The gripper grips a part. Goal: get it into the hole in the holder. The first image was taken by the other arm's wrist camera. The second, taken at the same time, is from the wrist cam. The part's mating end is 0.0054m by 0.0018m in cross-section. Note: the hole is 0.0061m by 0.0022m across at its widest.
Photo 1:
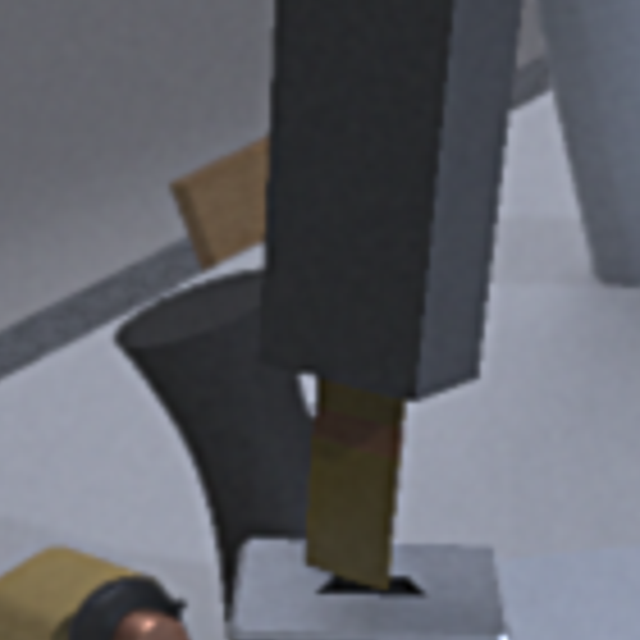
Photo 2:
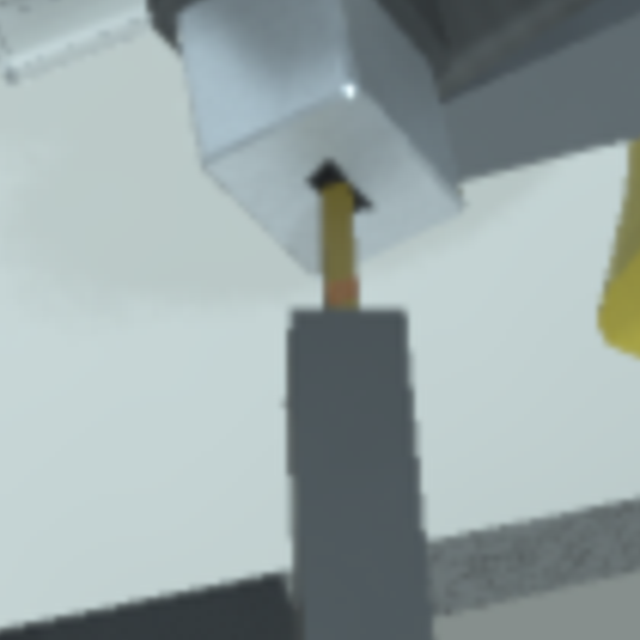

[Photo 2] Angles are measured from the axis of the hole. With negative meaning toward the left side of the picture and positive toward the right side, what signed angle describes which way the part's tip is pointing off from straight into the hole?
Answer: +6°
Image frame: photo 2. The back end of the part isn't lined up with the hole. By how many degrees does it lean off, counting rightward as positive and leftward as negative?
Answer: -6°
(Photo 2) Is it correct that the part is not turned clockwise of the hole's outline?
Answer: No
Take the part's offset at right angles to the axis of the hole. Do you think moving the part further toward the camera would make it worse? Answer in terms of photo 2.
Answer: No
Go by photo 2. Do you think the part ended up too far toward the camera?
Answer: No
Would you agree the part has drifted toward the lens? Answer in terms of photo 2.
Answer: No
